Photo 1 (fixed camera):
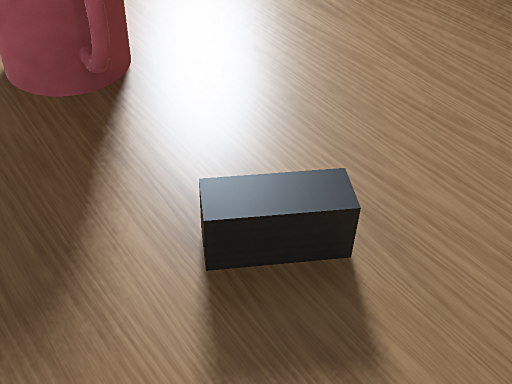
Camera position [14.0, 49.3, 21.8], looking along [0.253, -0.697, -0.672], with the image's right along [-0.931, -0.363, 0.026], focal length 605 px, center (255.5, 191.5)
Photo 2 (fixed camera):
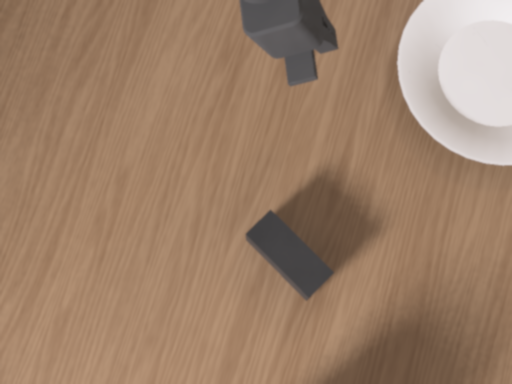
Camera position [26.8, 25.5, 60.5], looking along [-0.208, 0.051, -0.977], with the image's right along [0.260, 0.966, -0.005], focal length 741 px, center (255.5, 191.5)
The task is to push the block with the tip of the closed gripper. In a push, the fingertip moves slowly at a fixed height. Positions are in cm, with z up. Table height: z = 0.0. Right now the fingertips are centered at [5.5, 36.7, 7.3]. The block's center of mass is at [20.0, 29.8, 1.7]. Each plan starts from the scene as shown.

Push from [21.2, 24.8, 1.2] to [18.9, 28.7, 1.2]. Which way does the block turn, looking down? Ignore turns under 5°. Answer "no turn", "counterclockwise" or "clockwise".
clockwise

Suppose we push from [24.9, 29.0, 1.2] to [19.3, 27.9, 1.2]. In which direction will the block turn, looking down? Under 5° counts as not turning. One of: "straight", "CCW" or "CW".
CW

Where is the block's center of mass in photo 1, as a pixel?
[276, 218]

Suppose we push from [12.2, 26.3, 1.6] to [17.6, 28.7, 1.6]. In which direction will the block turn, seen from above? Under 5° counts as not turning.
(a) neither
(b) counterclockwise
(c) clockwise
a

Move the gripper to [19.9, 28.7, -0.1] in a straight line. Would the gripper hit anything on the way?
Yes.

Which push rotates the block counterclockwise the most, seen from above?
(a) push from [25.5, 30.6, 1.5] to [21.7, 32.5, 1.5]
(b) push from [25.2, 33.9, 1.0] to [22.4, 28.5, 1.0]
(a)

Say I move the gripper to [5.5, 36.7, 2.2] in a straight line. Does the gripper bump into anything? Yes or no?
No

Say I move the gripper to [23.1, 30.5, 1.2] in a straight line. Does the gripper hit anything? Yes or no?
Yes
